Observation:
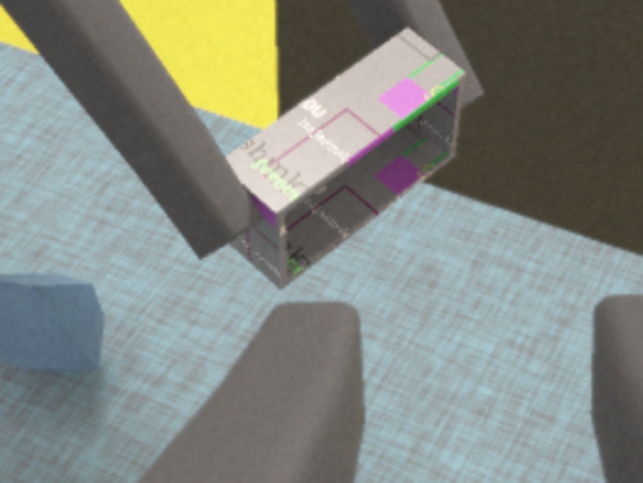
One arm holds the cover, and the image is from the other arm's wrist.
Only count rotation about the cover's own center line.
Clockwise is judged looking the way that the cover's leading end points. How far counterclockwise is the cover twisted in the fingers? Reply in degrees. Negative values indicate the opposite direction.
-12

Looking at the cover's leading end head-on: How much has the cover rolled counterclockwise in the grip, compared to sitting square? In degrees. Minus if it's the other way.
+12

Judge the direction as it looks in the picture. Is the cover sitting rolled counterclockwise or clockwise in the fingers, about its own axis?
Counterclockwise

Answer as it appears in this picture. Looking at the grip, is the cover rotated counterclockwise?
Yes
